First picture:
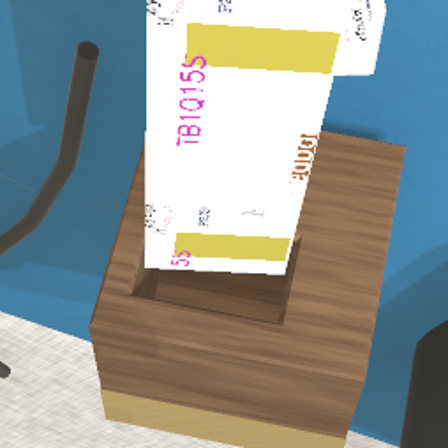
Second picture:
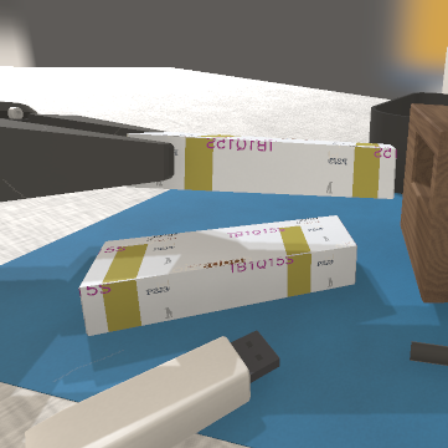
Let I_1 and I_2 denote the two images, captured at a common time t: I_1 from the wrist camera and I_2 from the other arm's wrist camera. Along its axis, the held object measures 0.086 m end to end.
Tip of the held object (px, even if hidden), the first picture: (215, 236)
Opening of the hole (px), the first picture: (214, 264)
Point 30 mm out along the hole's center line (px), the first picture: (217, 180)
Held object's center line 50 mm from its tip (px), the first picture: (235, 67)
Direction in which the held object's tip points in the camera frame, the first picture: [-0.08, 0.38, 0.92]
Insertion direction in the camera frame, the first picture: [-0.03, 0.39, 0.92]
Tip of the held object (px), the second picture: (392, 169)
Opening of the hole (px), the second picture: (421, 170)
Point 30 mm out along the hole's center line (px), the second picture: (341, 167)
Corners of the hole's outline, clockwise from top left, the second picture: (416, 134), (433, 155), (426, 213), (411, 181)
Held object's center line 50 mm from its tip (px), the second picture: (255, 162)
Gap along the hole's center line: 11.1 mm
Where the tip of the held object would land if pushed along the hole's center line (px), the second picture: (421, 170)
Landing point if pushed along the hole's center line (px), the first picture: (214, 265)

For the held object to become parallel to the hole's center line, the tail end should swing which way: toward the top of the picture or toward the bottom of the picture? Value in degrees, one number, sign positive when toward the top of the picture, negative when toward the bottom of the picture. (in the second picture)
-1

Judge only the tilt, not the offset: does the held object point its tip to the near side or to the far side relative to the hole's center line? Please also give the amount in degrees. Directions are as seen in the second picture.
Near side, 3 degrees

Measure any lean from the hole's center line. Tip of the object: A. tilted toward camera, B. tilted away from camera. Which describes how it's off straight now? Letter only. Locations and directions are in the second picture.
A

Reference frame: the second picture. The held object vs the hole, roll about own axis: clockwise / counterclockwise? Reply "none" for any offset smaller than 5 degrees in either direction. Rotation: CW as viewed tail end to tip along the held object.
Counterclockwise

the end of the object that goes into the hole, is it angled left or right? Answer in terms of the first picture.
left

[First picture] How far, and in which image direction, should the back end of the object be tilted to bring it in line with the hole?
3° to the left
